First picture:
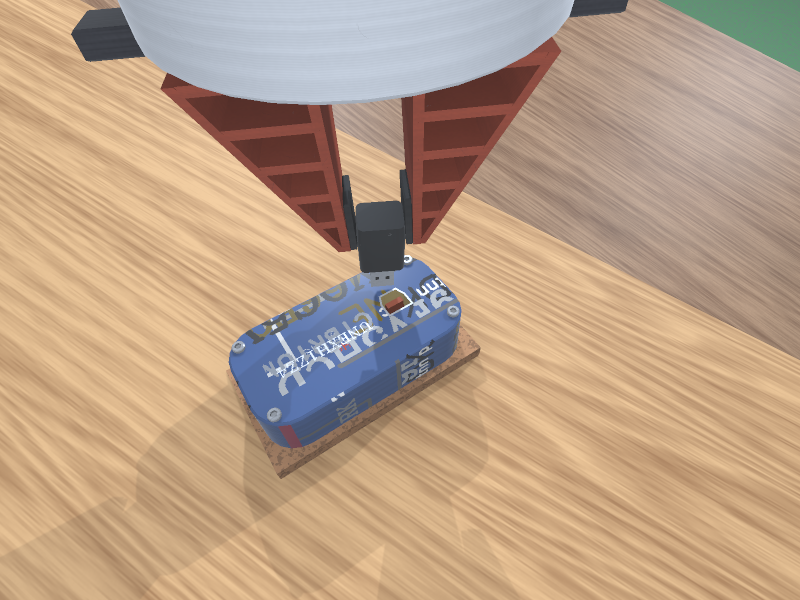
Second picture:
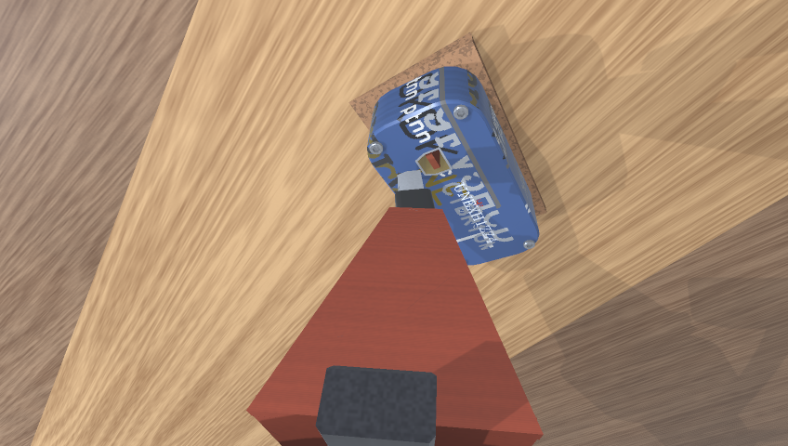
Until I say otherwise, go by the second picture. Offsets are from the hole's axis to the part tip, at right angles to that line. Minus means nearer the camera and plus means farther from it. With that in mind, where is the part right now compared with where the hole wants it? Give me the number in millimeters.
+3.6 mm
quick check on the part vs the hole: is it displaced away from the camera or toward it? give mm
away from the camera, 3.6 mm
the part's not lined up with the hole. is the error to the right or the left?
to the left
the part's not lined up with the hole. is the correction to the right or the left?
to the right
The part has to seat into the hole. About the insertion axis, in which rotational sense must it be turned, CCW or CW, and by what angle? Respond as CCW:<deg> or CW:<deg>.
CCW:27.6
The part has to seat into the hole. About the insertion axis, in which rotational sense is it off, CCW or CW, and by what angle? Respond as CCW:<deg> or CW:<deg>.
CW:27.6
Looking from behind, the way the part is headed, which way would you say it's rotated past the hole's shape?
Clockwise.
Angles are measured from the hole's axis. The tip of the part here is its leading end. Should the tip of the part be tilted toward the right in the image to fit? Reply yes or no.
yes
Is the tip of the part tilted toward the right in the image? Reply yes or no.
no
